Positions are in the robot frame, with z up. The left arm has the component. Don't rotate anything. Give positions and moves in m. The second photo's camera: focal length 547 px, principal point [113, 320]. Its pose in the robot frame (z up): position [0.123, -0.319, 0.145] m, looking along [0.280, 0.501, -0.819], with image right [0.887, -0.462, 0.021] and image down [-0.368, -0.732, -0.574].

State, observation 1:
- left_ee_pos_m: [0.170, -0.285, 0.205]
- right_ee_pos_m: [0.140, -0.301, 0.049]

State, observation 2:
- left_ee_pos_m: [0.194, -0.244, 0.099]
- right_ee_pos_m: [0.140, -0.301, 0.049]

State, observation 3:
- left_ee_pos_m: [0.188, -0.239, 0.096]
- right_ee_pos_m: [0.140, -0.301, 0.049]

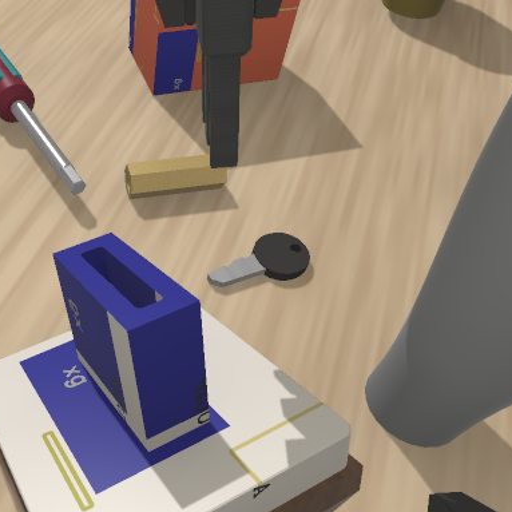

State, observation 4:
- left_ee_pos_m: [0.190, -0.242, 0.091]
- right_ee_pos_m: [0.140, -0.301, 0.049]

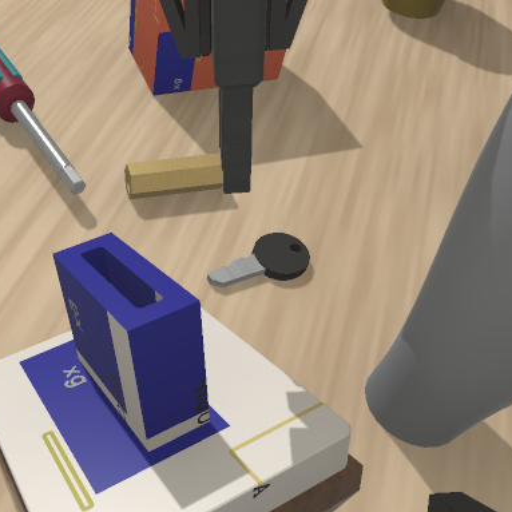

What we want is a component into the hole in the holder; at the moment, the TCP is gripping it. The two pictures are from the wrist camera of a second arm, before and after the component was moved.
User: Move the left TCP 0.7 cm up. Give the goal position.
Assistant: [0.190, -0.242, 0.098]
